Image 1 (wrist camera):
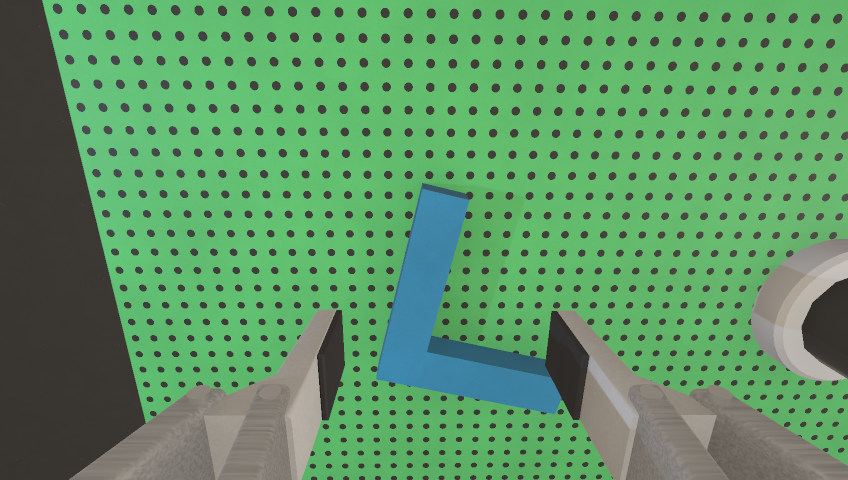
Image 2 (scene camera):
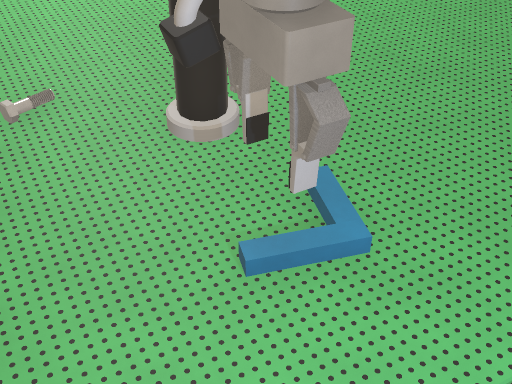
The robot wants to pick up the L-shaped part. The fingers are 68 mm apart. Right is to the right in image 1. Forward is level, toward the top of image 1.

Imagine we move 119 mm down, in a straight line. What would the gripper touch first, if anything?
The table
